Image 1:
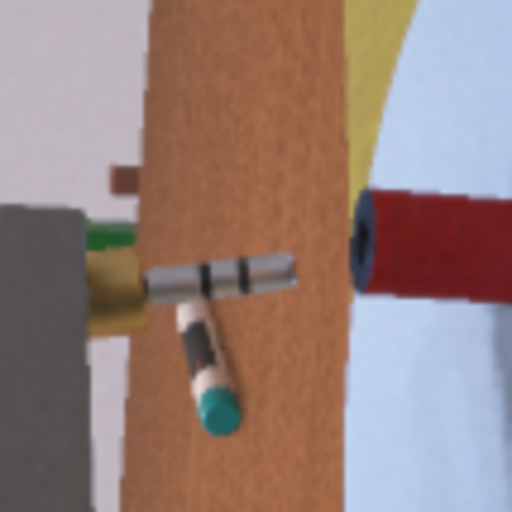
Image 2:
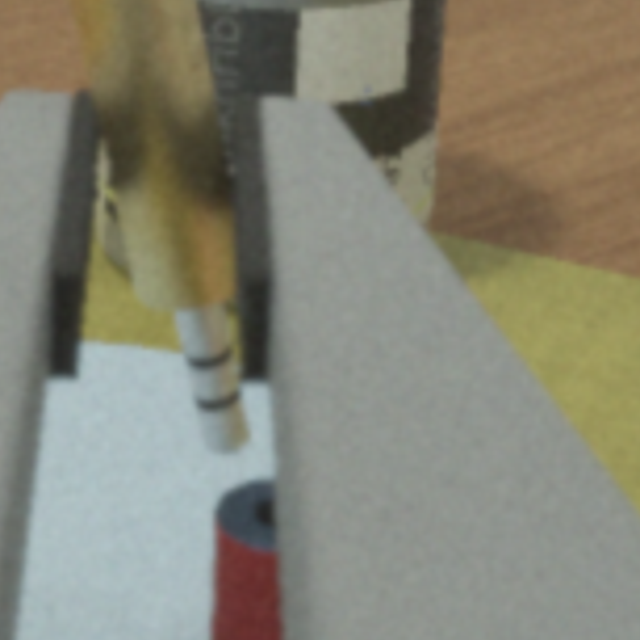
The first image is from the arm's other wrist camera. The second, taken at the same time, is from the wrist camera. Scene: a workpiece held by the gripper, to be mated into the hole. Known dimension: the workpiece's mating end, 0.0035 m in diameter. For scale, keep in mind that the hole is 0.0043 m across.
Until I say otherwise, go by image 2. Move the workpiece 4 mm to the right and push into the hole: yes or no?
No. Tilt the workpiece's tail end 12° to the right and 3° away from the viewer, pivoting on its tip. Then make that move, and guide it straight in.
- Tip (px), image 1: x=294, y=269
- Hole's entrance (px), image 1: x=362, y=241
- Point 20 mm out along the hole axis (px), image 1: x=142, y=227
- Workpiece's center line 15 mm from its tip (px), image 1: x=132, y=290
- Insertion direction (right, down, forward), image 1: [1.00, 0.05, 0.06]
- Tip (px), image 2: x=228, y=446
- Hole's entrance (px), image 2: x=280, y=513
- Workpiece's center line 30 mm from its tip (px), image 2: x=149, y=75
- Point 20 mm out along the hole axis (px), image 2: x=293, y=268
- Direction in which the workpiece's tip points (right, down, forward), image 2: [0.17, 0.92, 0.36]
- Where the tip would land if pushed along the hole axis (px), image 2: x=226, y=513
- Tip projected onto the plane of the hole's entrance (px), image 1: x=353, y=273

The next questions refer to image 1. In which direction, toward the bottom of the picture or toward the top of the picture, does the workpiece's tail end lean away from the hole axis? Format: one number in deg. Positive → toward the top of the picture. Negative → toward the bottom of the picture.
-11

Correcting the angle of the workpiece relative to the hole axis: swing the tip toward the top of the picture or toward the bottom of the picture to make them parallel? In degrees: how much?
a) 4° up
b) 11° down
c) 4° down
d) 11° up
b
